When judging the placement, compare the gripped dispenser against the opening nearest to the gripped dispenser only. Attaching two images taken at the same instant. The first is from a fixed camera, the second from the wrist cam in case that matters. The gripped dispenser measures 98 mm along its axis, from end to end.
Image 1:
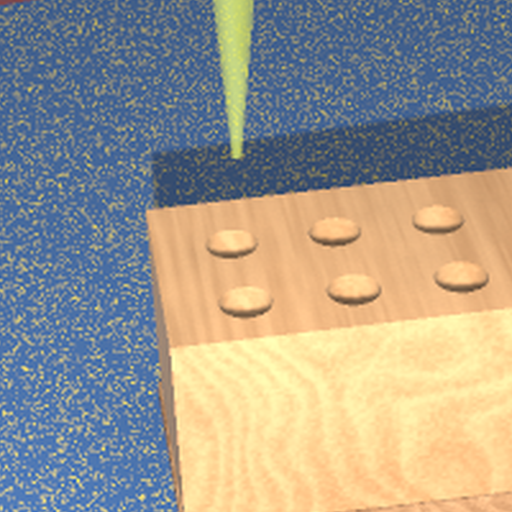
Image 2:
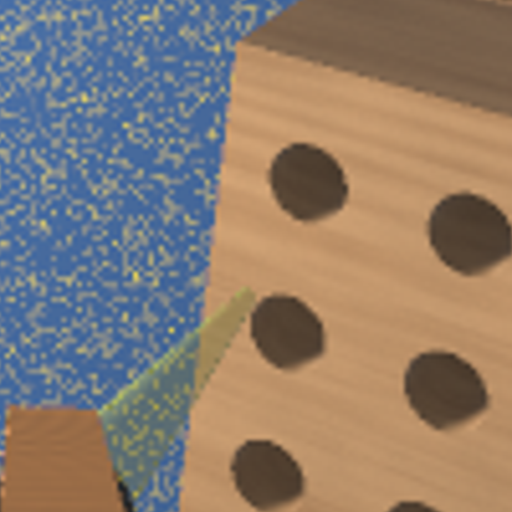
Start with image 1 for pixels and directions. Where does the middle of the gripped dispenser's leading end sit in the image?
(236, 156)
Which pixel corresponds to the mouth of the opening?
(245, 302)
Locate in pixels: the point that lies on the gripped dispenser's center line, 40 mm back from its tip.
(233, 8)
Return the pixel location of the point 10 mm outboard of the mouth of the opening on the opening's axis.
(244, 270)
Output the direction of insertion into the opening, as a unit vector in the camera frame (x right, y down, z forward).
[0.08, 0.82, 0.57]
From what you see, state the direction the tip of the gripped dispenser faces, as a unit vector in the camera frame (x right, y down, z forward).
[0.05, 0.83, 0.56]
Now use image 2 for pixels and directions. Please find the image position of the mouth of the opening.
(307, 183)
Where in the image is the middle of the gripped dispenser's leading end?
(249, 294)
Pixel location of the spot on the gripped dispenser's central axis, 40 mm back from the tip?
(125, 442)
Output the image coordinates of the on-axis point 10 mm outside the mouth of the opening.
(286, 204)
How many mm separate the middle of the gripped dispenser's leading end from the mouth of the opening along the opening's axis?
40 mm
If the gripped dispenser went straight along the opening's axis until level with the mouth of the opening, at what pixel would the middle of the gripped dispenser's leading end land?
(341, 197)
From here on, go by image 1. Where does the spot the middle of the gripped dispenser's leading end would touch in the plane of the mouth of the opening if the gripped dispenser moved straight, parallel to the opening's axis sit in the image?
(244, 289)
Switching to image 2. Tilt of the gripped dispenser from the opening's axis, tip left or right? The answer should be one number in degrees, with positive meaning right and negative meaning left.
-1
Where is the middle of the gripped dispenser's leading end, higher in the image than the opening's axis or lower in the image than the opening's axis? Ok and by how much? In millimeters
Lower, 1 mm
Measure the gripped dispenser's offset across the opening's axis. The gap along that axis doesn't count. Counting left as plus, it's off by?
-6 mm
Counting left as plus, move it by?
6 mm
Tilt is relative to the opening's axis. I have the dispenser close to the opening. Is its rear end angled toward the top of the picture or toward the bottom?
Bottom
